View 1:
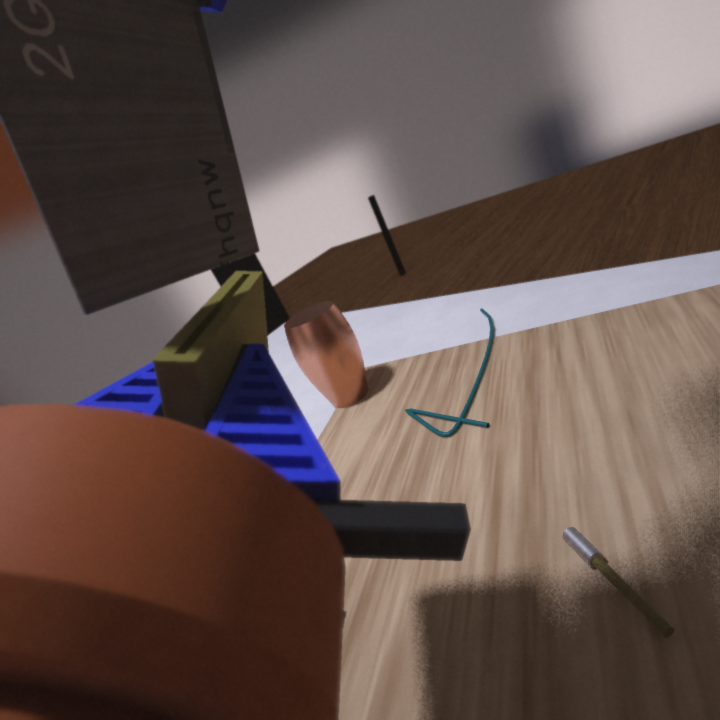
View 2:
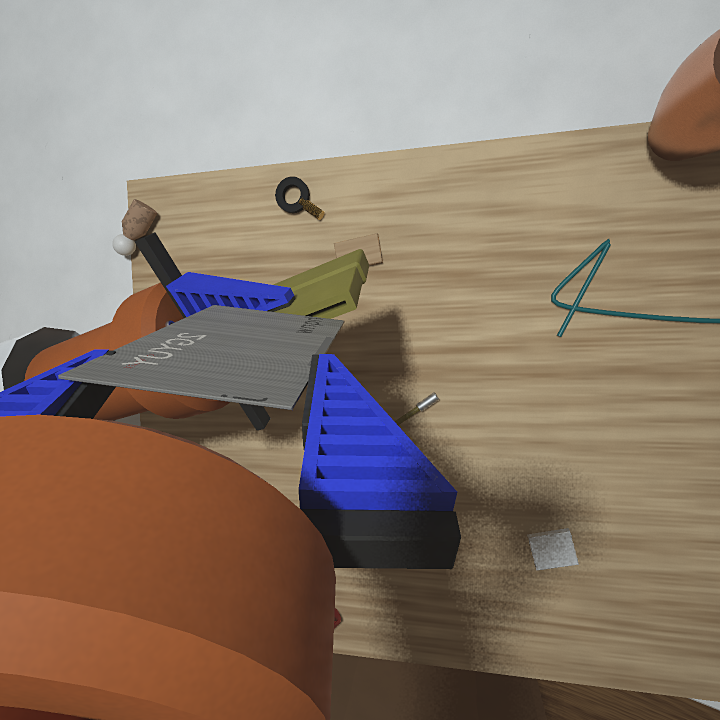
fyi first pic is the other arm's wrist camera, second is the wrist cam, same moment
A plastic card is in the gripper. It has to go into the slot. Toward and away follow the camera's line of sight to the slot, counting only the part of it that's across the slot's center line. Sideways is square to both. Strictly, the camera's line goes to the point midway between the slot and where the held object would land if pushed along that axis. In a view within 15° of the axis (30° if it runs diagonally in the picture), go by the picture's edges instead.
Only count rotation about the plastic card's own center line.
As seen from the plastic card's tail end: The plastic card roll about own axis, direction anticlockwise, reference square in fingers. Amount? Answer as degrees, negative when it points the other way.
-4
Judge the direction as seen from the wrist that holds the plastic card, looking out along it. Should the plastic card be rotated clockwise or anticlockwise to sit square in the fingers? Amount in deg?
4 deg anticlockwise
